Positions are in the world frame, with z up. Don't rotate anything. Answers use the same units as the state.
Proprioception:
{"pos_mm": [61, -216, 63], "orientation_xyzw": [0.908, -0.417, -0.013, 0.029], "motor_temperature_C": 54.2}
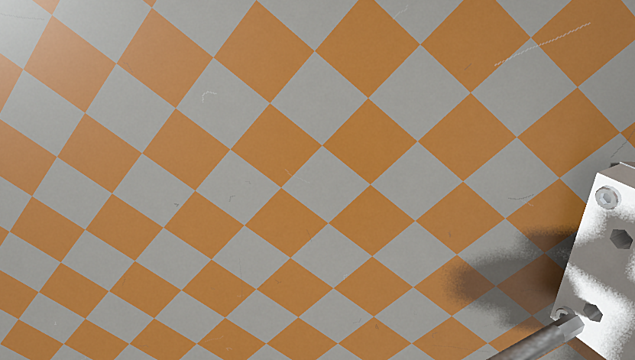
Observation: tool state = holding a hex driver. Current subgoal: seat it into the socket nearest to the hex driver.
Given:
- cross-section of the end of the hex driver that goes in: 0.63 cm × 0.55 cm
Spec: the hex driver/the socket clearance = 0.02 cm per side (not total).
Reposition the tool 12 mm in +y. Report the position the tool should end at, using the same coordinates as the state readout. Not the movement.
[61, -204, 63]
